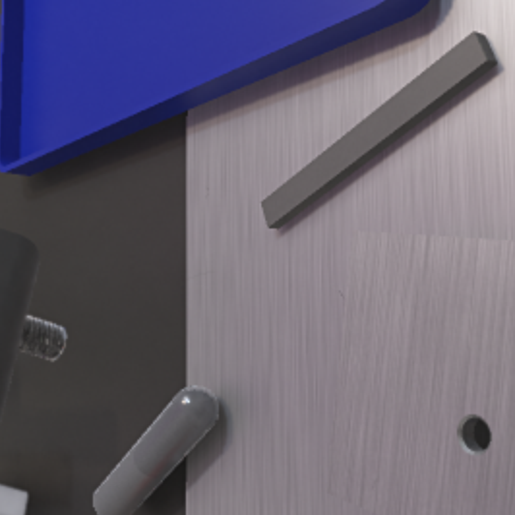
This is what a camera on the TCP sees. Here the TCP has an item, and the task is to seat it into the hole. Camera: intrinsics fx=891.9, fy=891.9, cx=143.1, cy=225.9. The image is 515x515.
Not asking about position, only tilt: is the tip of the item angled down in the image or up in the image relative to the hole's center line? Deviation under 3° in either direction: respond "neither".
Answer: down
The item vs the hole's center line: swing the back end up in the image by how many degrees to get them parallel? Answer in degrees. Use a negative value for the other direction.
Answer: -15
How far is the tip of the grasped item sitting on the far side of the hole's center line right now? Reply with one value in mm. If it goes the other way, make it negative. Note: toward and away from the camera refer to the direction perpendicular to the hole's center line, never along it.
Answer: 22
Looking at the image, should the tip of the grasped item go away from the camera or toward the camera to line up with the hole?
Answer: toward
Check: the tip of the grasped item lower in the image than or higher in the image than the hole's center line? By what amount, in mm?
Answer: higher, 16 mm
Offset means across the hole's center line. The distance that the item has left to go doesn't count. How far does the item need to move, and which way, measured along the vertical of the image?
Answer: 16 mm toward the bottom
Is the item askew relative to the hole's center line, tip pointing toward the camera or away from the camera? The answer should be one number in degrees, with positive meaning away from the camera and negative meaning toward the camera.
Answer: 0
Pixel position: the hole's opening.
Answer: (474, 434)
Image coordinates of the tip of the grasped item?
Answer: (57, 344)
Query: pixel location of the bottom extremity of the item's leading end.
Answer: (53, 361)
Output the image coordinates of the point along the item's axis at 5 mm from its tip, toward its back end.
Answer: (31, 335)
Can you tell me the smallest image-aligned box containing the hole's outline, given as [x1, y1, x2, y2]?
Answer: [459, 417, 488, 452]
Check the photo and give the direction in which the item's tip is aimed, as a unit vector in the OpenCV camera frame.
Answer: [0.81, 0.35, 0.47]
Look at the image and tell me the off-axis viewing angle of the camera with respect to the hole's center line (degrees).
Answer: 37°
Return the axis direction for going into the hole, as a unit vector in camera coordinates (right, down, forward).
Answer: [0.84, 0.10, 0.54]
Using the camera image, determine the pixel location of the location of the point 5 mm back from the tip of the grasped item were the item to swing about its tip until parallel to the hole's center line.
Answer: (30, 343)
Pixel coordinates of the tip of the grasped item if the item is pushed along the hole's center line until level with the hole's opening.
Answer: (377, 353)
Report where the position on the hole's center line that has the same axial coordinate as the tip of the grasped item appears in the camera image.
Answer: (130, 450)
